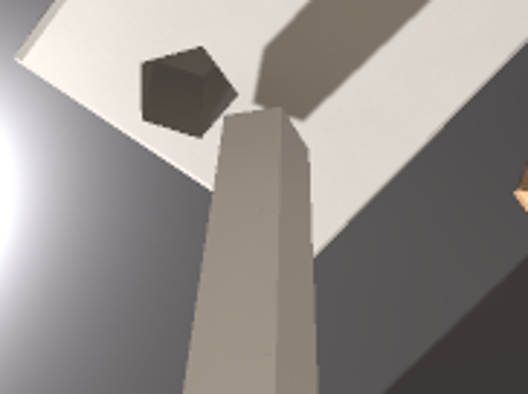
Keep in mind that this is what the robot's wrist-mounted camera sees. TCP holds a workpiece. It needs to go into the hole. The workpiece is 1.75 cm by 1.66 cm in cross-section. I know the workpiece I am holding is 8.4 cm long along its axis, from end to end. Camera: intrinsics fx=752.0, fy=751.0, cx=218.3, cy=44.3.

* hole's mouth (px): (184, 93)
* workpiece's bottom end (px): (260, 143)
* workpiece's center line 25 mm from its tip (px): (254, 233)
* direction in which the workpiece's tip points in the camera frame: [0.09, -0.46, 0.89]
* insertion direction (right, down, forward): [0.00, -0.36, 0.93]
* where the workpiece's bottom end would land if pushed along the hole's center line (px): (258, 117)
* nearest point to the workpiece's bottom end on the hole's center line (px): (182, 117)
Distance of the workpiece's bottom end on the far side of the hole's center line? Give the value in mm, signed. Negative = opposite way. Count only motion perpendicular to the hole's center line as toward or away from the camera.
5.4
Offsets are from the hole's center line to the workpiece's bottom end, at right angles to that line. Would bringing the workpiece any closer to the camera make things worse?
No
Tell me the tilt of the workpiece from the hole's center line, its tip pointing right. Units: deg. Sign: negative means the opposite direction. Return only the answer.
5
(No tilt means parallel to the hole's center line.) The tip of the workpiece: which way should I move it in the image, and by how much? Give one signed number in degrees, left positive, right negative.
5°
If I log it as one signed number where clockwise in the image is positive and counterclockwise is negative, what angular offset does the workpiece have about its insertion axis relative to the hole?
4°
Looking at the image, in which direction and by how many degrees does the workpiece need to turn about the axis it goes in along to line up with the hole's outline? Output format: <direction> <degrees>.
counterclockwise 4
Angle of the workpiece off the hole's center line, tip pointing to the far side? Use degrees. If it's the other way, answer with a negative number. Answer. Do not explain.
-6
